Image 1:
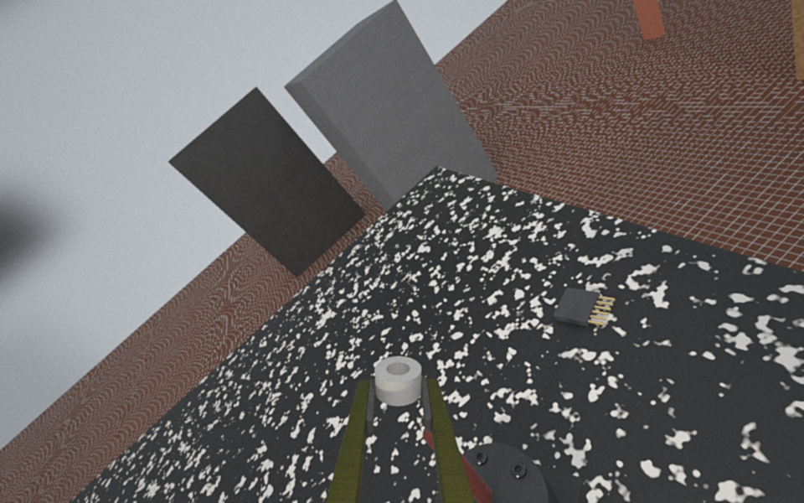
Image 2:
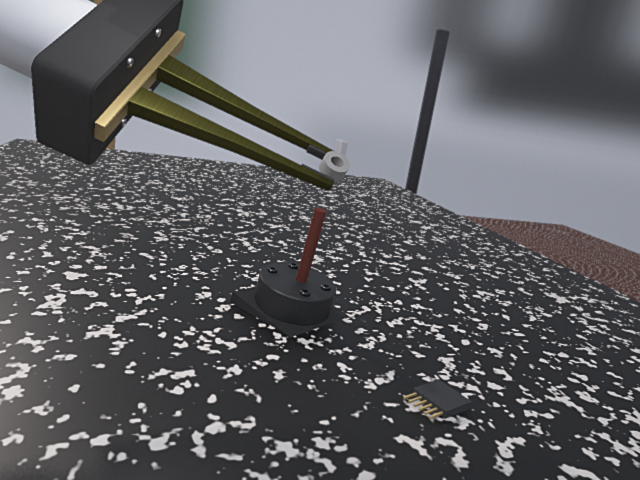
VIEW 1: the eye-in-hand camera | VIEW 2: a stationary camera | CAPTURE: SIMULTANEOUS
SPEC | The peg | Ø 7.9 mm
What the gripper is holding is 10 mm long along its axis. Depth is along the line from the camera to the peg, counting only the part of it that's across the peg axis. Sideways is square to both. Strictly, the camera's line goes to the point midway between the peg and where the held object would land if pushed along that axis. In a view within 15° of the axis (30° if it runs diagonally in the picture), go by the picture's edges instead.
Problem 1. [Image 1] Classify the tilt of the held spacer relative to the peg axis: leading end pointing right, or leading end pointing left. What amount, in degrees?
31.9° left
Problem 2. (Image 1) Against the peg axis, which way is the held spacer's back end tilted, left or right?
Right
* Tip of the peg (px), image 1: (431, 431)
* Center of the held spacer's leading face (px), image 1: (398, 391)
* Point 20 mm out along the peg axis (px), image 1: (406, 401)
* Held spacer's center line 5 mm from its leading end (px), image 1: (398, 379)
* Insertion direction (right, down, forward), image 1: [0.50, 0.76, 0.42]
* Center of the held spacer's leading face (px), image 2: (331, 171)
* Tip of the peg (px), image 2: (320, 209)
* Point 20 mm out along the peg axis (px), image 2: (328, 180)
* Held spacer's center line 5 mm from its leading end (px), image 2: (334, 166)
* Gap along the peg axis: 25.8 mm
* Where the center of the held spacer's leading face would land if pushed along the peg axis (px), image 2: (320, 209)
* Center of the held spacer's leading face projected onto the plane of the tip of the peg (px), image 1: (431, 431)
